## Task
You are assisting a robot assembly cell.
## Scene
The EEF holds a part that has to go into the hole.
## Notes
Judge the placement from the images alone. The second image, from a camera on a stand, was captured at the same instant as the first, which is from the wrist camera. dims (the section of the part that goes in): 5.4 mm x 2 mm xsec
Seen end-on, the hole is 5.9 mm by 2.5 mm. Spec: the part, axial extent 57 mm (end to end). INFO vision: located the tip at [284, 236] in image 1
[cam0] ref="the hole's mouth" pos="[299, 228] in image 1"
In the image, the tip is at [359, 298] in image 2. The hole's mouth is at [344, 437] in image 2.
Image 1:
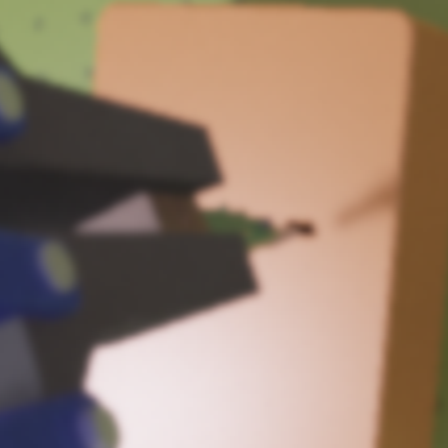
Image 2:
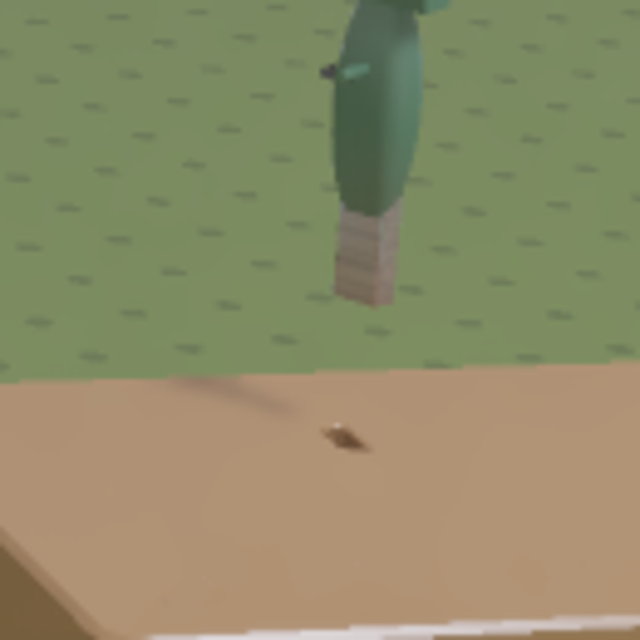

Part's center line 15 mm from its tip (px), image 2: [375, 121]

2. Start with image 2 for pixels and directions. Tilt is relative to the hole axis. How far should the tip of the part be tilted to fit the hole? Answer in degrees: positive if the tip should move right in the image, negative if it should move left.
-2°

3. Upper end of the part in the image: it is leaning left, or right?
left
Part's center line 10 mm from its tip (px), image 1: [261, 236]
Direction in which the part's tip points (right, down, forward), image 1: [0.42, 0.00, 0.91]
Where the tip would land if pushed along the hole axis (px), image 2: [343, 429]
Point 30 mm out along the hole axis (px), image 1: [227, 234]

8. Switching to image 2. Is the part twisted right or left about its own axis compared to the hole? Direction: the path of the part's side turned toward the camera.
Right
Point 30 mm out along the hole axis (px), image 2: [387, 84]
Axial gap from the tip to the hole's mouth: 11.3 mm
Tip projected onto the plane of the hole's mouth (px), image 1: [309, 234]

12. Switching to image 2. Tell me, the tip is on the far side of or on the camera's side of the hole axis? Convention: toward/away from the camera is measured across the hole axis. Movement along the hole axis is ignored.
Far side
